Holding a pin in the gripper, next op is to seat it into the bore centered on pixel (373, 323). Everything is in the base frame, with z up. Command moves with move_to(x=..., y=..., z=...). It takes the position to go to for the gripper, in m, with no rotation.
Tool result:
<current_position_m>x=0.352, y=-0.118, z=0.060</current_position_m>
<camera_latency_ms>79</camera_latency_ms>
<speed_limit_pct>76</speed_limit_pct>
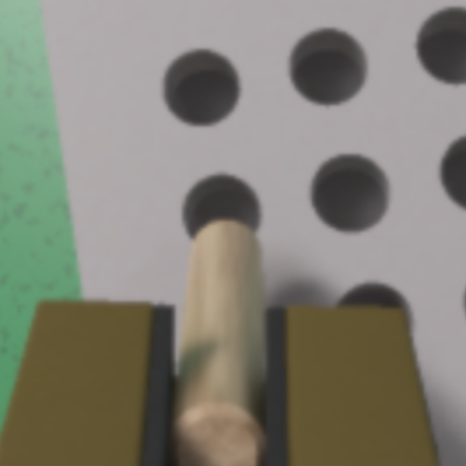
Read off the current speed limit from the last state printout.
76%
